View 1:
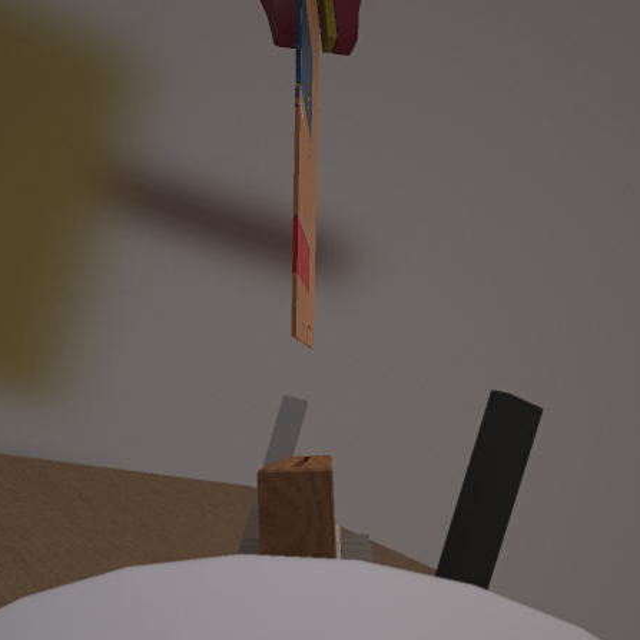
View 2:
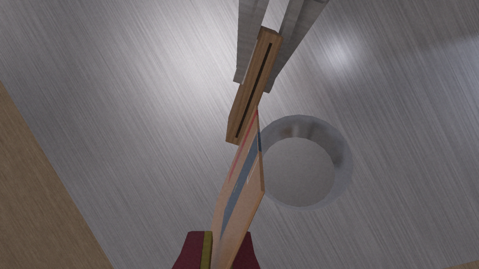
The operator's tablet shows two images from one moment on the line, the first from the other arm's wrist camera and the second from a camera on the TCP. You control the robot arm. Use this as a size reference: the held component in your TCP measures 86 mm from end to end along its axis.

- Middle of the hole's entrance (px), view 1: (303,460)
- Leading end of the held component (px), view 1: (304,344)
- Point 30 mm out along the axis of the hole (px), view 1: (297,298)
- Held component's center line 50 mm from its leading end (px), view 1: (308,111)
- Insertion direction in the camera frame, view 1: [0.04, 1.00, -0.01]
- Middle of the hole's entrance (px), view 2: (252,93)
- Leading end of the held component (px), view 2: (236,155)
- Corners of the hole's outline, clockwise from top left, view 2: (269,44), (271,45), (238,136), (235,136)
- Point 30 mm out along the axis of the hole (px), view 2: (254,111)
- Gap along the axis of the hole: 25.0 mm
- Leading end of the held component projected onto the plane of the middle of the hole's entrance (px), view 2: (237,134)
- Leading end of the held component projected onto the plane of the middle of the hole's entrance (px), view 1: (308,456)

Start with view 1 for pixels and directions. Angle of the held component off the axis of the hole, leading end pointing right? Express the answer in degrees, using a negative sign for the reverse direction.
-3

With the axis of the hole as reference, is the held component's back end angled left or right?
Right

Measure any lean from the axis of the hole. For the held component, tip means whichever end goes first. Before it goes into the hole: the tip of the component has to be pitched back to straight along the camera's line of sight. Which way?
Toward the lens

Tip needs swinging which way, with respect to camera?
Toward the camera.

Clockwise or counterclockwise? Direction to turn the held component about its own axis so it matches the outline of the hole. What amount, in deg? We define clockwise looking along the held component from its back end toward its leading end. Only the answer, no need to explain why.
Counterclockwise, 2°

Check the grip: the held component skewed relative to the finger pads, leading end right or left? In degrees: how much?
Left, 2°

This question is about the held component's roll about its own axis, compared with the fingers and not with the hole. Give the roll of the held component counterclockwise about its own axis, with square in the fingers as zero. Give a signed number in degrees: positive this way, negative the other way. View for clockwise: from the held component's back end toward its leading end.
-21

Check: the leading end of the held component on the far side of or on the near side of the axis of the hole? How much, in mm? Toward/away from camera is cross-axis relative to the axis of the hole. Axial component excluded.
Far side, 25.4 mm

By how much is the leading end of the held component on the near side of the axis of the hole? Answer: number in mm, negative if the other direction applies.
-25.4
